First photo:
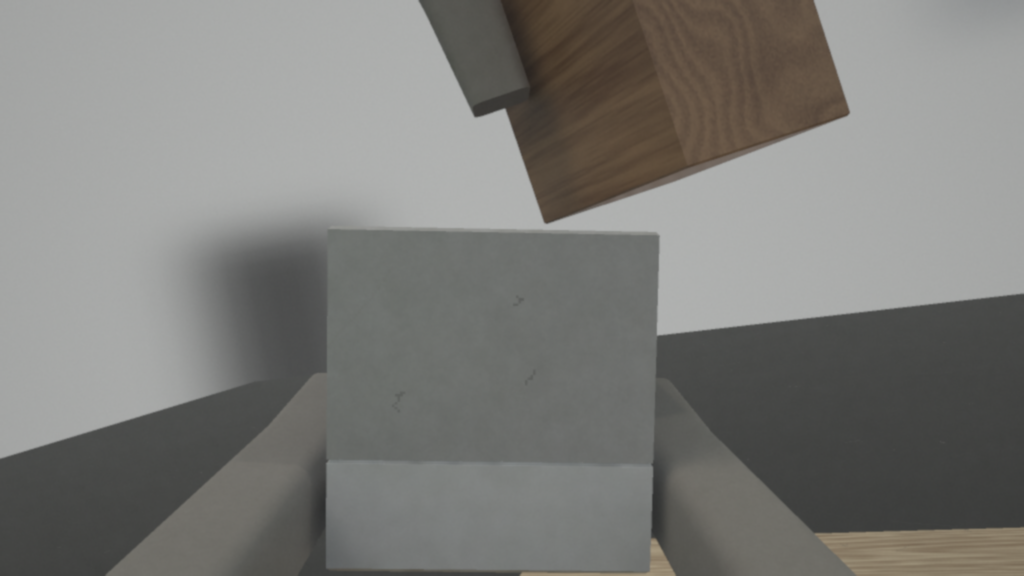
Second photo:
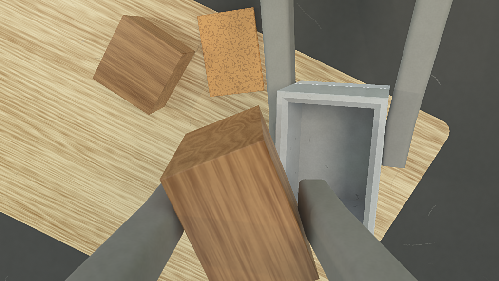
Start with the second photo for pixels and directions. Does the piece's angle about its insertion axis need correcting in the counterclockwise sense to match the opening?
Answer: No.

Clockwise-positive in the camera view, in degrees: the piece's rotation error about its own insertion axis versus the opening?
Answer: -22°

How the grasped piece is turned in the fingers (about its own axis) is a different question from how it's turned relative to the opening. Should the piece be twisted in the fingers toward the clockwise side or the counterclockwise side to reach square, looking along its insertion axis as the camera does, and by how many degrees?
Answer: the clockwise side, 22 degrees

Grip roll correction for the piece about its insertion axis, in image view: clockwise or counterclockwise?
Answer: clockwise

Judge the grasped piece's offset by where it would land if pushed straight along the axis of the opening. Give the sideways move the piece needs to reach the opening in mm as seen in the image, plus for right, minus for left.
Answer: +29 mm

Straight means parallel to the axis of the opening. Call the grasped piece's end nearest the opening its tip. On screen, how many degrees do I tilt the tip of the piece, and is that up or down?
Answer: 2°, down

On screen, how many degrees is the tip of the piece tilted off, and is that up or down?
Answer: 2°, up

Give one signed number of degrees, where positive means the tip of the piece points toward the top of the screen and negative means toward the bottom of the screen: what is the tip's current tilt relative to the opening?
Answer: 2

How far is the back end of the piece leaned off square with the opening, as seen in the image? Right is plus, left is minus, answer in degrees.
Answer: 20°

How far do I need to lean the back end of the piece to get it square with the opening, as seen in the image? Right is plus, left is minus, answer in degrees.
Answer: -20°
